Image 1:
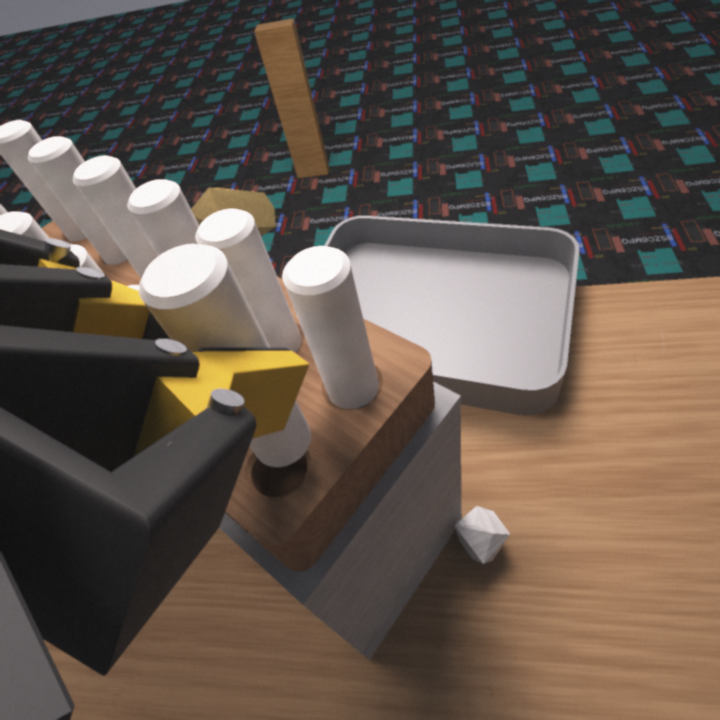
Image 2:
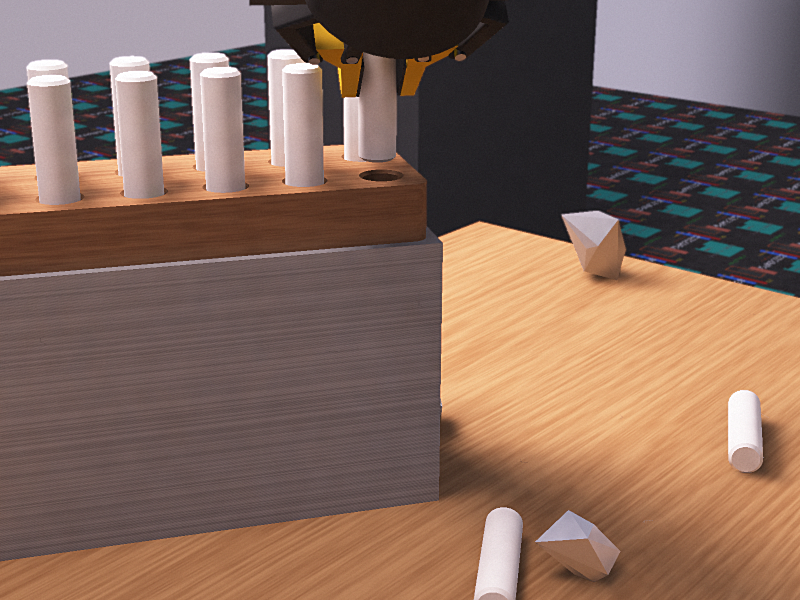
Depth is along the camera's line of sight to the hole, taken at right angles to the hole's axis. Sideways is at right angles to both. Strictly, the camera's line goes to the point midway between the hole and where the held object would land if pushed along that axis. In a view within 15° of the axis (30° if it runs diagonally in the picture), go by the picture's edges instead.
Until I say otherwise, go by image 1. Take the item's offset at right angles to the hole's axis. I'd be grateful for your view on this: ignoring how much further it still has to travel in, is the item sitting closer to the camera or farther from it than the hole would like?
farther
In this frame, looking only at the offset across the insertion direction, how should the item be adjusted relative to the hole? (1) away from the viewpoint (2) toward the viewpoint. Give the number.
2
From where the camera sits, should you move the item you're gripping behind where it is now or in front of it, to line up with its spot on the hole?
In front
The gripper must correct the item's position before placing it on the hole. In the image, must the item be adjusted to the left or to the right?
To the left
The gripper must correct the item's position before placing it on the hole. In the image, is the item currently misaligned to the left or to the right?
To the right
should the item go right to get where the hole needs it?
no
